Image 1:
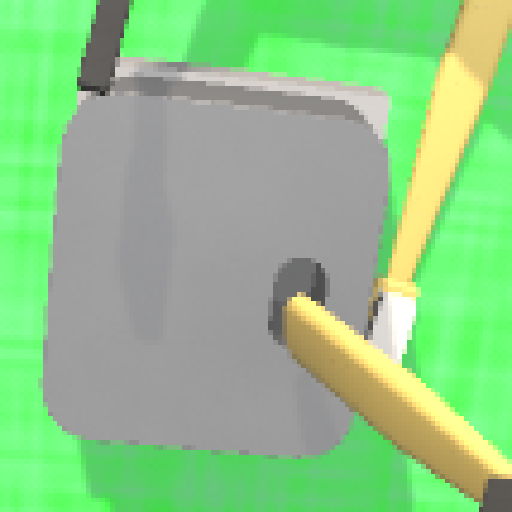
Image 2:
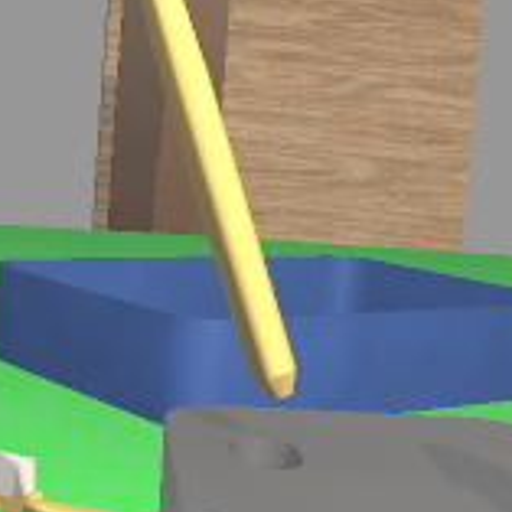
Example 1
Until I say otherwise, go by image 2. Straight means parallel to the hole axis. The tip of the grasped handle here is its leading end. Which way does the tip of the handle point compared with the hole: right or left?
Right
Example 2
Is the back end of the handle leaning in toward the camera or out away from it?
toward
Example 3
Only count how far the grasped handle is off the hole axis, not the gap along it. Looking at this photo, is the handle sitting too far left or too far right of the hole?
It's sitting too far right.
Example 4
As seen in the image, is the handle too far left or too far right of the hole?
Too far right
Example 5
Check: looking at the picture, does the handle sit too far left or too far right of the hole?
Too far right
